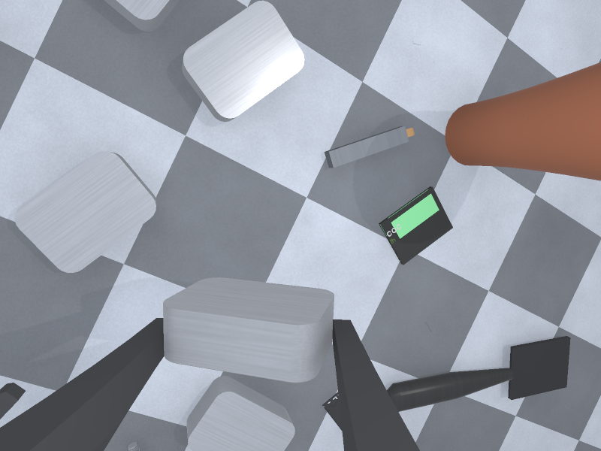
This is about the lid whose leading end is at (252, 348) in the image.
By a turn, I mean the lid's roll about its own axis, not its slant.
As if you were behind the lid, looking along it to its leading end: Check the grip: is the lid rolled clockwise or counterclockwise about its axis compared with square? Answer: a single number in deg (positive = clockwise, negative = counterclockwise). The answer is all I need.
14
